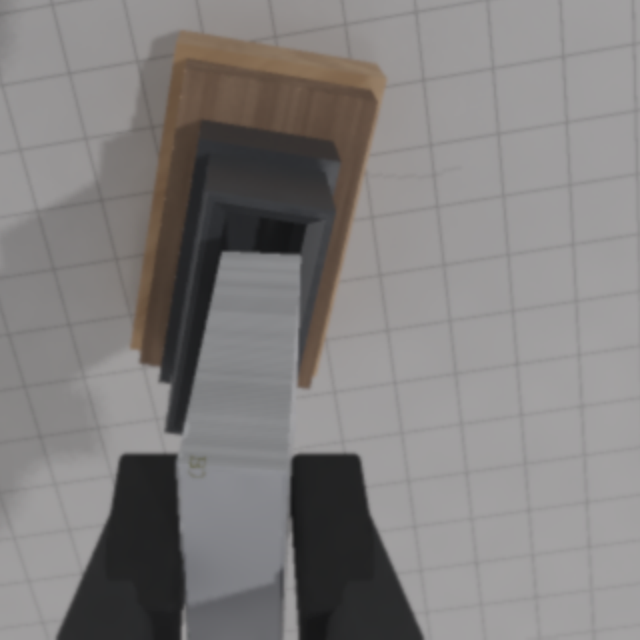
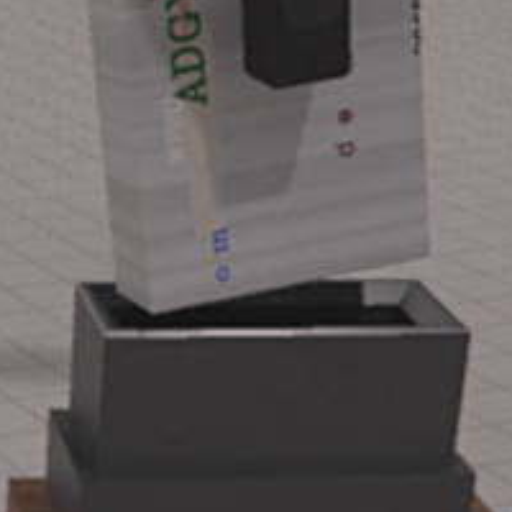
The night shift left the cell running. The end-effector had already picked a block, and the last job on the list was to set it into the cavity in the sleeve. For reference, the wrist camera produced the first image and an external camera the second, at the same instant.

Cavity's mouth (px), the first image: [245, 329]
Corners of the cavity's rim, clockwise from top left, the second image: [109, 289], [400, 286], [433, 319], [129, 322]

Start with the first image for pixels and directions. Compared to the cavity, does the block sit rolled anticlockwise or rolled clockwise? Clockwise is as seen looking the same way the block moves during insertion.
Anticlockwise

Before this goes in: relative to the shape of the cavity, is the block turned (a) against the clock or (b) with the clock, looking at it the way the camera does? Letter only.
a

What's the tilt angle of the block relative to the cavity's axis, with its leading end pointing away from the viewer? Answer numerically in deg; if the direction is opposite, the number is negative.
-7.4

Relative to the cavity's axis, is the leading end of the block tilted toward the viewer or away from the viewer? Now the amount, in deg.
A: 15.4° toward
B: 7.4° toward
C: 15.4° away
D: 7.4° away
B
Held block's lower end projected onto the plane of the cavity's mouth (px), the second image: [270, 310]

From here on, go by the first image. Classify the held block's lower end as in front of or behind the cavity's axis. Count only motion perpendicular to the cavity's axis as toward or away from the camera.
Behind

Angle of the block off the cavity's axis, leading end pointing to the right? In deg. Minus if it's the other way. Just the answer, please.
+5.9
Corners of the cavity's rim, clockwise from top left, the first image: [225, 217], [308, 230], [264, 430], [188, 419]
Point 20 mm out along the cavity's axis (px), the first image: [246, 416]
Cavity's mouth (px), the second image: [269, 304]
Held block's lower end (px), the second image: [273, 275]
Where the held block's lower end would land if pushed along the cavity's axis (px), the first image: [260, 334]
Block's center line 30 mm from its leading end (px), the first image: [239, 531]
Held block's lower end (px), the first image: [261, 349]
